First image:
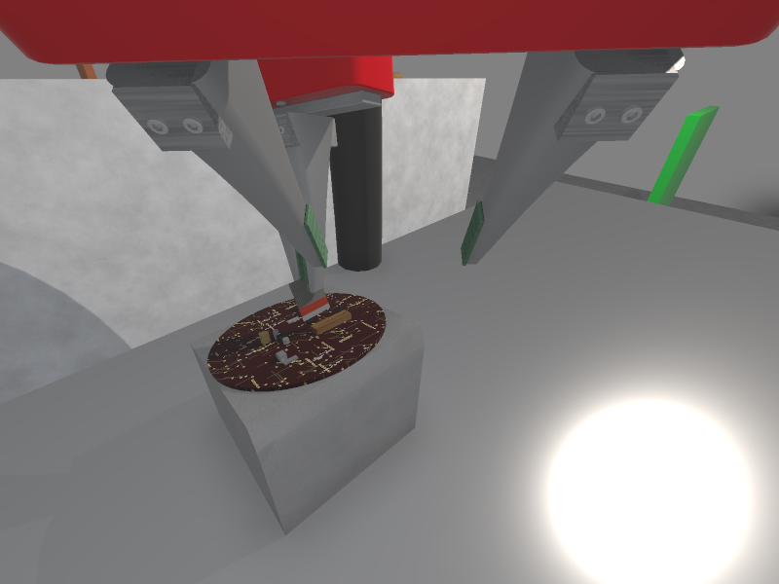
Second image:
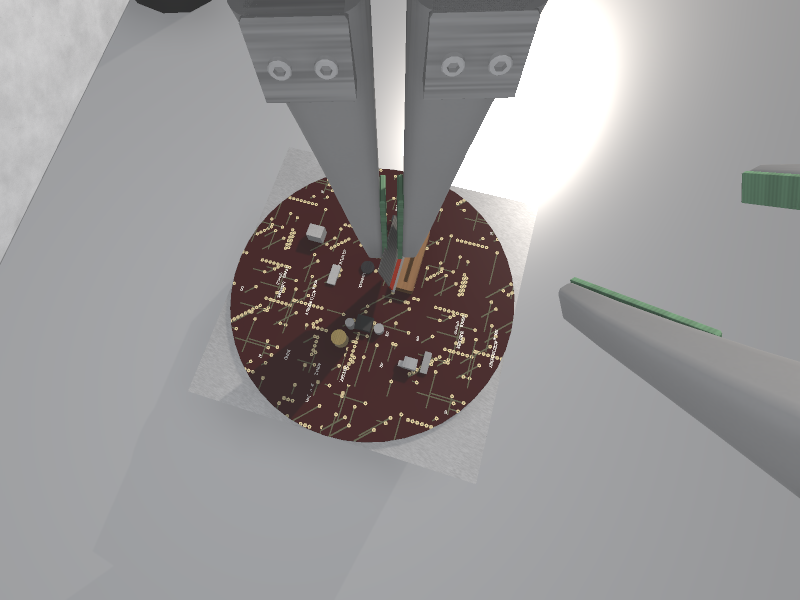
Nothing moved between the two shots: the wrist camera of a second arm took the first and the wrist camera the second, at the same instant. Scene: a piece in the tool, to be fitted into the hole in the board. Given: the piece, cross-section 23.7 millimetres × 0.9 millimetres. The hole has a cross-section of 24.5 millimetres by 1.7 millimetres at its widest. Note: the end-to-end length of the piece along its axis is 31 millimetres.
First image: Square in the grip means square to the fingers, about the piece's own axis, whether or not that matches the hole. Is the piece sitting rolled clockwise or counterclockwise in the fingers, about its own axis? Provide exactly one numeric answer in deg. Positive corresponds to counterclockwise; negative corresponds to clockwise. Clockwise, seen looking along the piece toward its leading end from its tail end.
-17

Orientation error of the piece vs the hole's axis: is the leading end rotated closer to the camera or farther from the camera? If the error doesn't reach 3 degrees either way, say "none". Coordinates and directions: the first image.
Closer

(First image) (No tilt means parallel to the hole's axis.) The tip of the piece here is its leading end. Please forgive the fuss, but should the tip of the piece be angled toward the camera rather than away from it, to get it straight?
No

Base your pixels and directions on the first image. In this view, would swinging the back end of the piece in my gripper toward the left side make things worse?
Yes

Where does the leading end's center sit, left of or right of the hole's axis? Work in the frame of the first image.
Left

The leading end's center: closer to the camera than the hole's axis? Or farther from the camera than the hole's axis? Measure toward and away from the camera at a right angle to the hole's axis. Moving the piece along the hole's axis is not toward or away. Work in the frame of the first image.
Closer

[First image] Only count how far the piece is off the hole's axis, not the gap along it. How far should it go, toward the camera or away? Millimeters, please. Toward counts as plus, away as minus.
-1.1 mm
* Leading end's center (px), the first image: (317, 314)
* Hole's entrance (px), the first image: (331, 319)
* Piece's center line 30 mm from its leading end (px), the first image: (303, 278)
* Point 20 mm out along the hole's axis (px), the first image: (325, 296)
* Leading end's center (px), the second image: (400, 267)
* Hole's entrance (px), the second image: (412, 257)
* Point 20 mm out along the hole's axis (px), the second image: (412, 240)
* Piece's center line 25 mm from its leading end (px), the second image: (389, 248)
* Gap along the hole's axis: 7.4 mm
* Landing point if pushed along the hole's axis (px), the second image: (400, 273)
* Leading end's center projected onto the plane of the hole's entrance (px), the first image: (319, 322)

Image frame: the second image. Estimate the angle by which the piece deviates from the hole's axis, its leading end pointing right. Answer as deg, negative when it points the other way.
9

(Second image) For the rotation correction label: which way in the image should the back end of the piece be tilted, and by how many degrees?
Right, 9°
